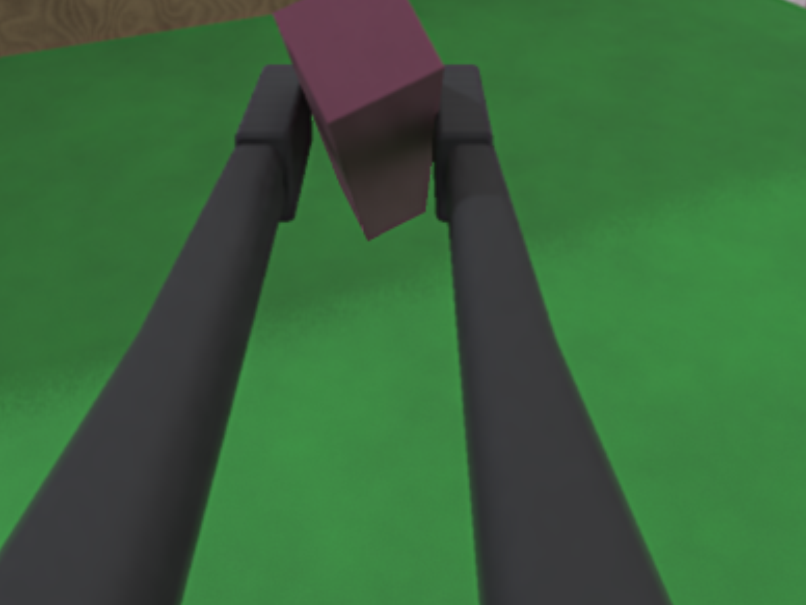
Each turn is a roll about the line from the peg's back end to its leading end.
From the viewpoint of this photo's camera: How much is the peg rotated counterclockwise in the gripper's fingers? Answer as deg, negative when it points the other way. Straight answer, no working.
+27

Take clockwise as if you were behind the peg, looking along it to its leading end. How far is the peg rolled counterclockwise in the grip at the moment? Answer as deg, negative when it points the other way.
+27

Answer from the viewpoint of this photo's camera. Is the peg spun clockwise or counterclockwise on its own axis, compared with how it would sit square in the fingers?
Counterclockwise

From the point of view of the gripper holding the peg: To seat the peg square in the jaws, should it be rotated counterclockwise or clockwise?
Clockwise
